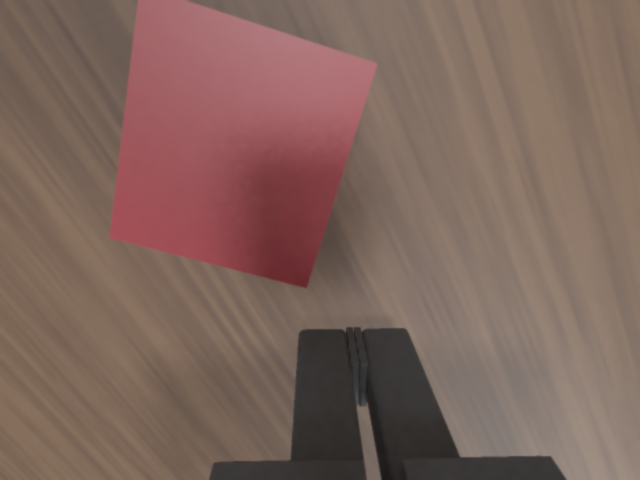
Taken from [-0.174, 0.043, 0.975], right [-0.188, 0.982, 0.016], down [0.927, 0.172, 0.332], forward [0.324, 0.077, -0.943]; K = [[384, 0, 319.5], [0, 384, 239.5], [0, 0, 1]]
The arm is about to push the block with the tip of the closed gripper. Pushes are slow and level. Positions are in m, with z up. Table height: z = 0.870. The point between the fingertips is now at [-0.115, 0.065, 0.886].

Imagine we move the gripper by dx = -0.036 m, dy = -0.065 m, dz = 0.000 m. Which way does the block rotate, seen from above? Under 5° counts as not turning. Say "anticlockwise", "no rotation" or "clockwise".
clockwise

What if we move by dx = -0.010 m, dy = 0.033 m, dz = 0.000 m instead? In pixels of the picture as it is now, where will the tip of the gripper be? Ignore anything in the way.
[477, 333]

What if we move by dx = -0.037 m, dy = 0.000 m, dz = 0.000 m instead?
[386, 216]
